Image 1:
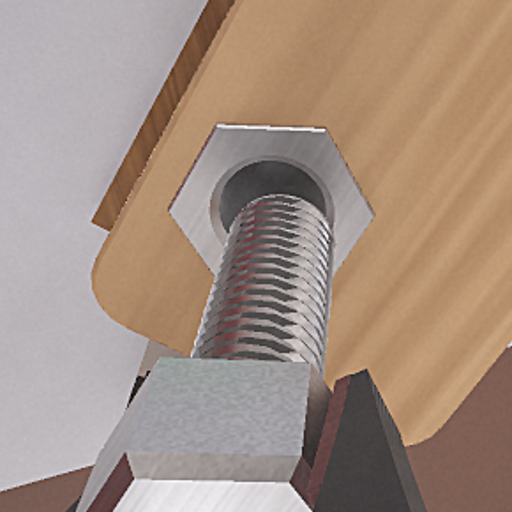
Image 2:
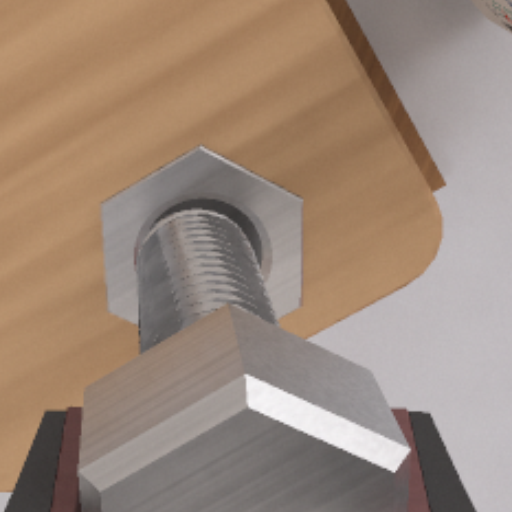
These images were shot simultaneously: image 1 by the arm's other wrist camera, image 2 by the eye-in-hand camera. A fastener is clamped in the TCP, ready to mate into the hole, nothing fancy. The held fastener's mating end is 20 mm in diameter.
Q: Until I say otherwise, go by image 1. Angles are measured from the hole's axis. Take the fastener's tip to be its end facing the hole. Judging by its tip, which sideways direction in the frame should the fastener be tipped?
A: Left
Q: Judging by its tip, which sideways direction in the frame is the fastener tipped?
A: Right
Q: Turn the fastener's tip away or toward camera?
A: away
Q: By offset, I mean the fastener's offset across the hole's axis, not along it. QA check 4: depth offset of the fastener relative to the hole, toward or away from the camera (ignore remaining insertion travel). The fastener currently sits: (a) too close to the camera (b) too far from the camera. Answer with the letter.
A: b
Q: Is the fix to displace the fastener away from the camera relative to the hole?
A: No
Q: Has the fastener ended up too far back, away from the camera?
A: Yes
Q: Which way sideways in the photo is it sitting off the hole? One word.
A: right
